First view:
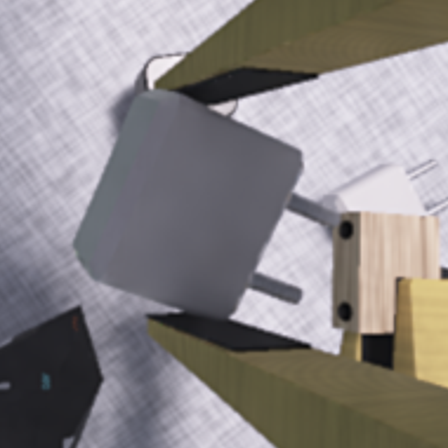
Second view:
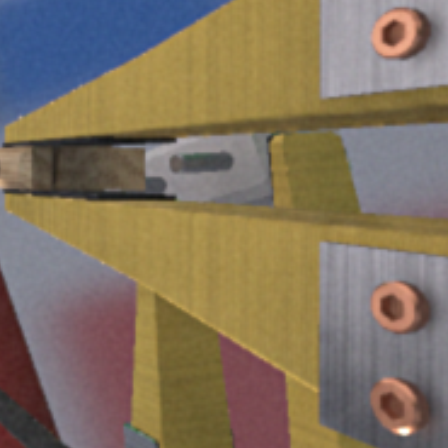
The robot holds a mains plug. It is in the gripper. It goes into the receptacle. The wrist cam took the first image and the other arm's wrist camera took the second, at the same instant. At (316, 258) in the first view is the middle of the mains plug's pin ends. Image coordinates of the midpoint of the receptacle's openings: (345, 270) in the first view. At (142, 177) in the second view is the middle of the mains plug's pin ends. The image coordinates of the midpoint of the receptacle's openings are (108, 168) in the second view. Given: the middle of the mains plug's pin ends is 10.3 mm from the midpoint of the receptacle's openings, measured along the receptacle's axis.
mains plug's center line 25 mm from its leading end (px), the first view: (224, 222)
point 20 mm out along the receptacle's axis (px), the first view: (275, 268)
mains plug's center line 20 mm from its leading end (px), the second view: (197, 173)
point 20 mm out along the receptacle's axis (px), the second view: (186, 169)
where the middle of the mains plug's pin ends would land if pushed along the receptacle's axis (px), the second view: (102, 176)
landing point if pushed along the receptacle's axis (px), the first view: (352, 260)
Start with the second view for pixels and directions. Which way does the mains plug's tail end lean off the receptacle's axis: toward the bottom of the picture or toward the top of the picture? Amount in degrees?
3° up
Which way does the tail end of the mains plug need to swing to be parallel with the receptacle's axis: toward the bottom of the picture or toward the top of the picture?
down
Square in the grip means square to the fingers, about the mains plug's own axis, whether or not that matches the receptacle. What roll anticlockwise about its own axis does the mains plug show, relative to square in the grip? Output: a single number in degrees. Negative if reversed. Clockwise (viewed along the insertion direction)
-14
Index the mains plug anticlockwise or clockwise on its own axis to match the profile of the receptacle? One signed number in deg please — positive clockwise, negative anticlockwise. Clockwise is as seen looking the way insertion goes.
-18
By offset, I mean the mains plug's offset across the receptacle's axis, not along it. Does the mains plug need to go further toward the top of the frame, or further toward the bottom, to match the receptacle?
Further toward the top
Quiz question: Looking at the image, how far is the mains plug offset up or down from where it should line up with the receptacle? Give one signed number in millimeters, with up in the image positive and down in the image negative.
-1.9 mm
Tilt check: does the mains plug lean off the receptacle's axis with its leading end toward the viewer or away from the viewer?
toward
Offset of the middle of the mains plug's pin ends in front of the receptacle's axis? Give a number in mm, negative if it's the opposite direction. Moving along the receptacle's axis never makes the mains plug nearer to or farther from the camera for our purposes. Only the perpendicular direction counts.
-2.4
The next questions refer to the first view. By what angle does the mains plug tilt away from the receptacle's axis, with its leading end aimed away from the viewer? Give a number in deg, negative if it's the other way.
-3
